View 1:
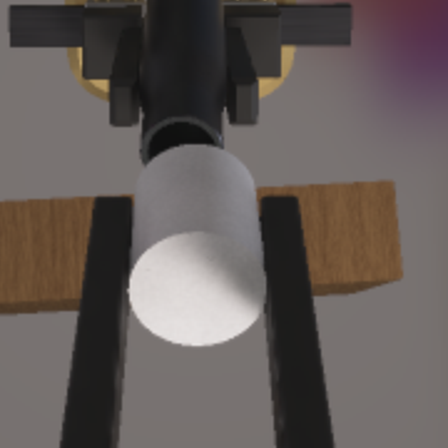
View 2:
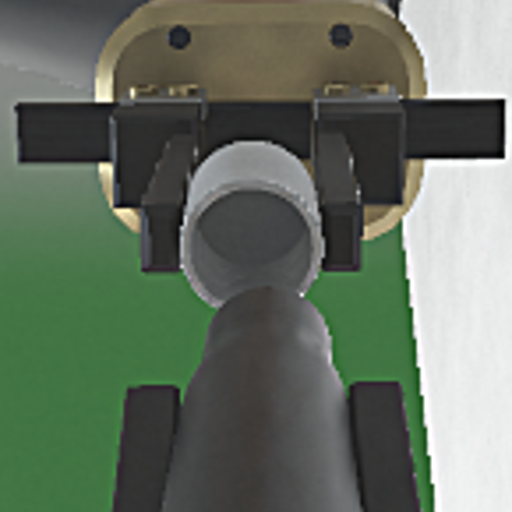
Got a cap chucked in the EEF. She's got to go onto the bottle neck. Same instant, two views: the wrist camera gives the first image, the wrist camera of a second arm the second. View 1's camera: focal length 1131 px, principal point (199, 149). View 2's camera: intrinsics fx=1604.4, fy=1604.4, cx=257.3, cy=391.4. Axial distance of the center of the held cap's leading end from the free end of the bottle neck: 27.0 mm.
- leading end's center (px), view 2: (251, 249)
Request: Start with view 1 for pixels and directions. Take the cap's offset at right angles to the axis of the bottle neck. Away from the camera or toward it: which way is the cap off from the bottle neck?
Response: toward
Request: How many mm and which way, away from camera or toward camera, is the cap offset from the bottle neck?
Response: 7 mm toward the camera.
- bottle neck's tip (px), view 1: (181, 152)
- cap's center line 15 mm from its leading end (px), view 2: (251, 224)
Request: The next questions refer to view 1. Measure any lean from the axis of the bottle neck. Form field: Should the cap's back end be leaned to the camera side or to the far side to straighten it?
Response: The back end should be leaned 2° to the far side.
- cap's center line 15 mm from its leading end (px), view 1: (196, 244)
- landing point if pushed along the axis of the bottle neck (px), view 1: (195, 122)
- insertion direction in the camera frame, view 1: [0.00, -0.50, 0.87]
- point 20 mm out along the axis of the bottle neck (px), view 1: (180, 207)
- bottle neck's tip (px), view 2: (267, 346)
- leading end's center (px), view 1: (195, 196)
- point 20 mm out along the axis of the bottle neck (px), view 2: (269, 305)
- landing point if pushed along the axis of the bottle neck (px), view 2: (247, 297)
